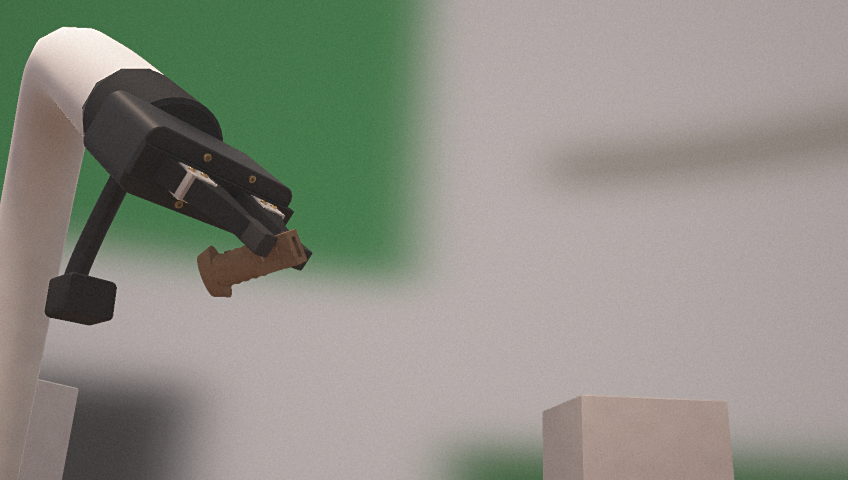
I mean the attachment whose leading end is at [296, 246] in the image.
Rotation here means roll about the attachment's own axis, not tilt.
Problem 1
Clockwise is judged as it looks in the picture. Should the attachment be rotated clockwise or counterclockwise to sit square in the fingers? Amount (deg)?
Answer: Clockwise, 31°
